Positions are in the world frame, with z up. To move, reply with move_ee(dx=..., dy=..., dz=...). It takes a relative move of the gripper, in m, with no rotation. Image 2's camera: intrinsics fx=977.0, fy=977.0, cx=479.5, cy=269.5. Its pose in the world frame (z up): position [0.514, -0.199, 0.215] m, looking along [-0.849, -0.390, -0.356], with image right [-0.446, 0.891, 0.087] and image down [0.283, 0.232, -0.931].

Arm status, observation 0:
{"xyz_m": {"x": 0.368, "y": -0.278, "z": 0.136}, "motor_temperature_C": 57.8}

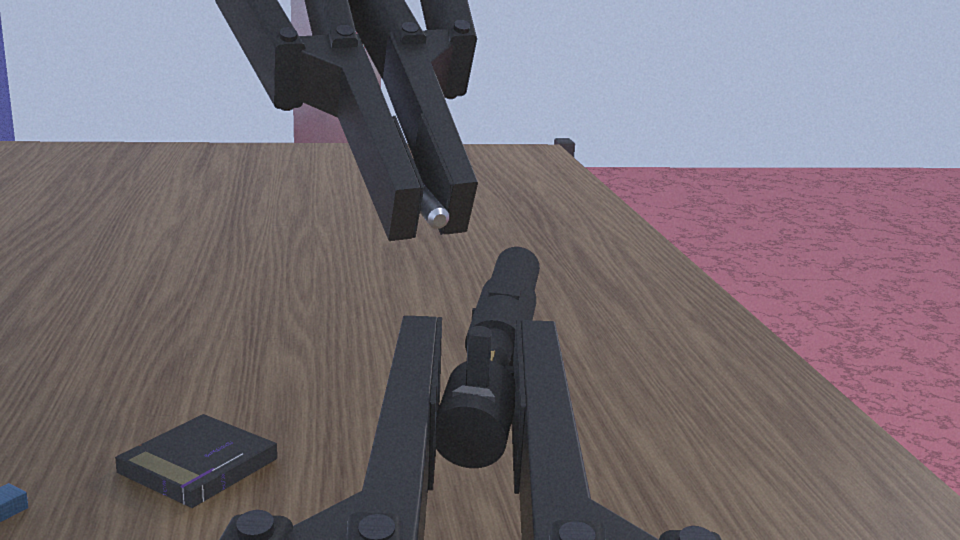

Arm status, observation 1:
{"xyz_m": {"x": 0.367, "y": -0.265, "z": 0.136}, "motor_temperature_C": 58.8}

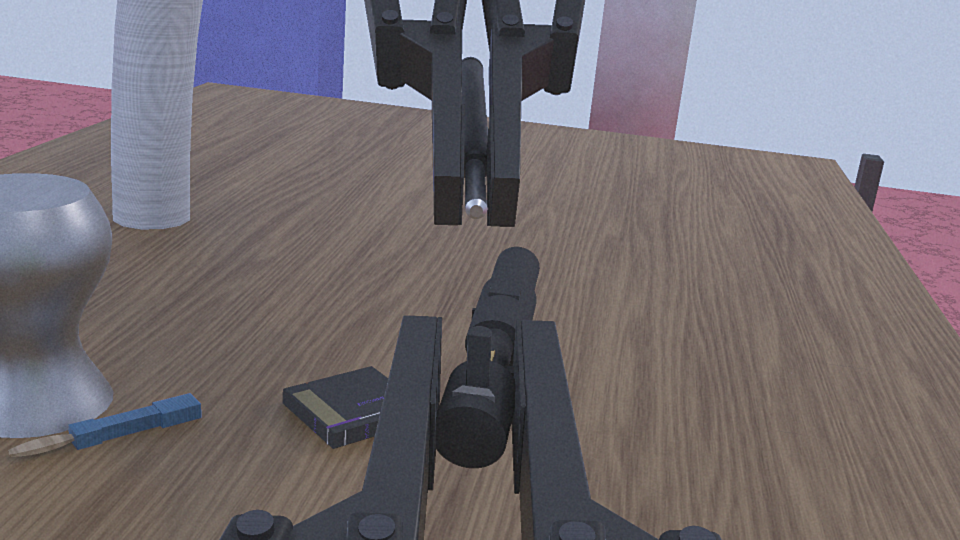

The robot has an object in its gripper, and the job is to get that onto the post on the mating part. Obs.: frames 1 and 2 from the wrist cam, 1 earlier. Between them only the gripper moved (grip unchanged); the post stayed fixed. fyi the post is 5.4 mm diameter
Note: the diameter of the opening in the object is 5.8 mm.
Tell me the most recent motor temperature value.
58.8 C
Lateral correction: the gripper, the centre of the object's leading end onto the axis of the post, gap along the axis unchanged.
move_ee(dx=0.004, dy=-0.008, dz=0.000)
